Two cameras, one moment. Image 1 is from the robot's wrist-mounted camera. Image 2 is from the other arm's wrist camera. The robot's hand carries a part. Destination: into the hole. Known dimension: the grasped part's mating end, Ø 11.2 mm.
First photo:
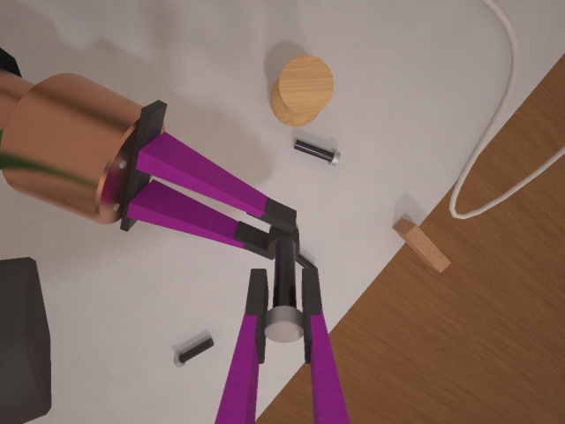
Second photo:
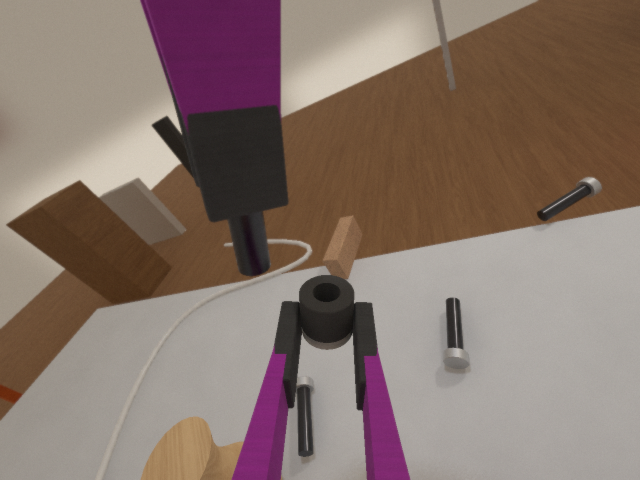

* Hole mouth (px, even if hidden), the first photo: (283, 249)
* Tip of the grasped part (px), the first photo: (285, 244)
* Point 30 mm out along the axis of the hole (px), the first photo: (283, 283)
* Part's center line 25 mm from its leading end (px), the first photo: (284, 277)
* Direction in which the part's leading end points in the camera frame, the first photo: [0.01, -0.60, 0.80]
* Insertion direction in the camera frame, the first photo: [0.01, -0.60, 0.80]
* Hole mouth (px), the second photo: (326, 292)
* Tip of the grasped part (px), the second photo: (254, 265)
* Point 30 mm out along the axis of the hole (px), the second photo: (325, 230)
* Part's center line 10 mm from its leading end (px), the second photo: (250, 241)
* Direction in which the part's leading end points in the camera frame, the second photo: [0.02, 0.84, 0.55]
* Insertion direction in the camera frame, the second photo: [0.02, 0.84, 0.55]
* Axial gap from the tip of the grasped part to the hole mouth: 22.4 mm
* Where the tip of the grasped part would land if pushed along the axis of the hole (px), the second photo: (262, 311)
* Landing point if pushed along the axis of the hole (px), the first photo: (285, 220)
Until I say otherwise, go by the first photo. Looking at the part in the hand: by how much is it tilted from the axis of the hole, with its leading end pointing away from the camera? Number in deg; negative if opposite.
0
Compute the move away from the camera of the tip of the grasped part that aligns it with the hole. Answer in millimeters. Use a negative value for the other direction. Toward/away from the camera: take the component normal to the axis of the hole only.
27.0
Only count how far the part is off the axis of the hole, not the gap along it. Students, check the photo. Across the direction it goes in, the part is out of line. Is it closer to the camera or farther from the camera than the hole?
Closer
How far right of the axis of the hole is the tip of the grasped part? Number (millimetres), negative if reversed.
0.9
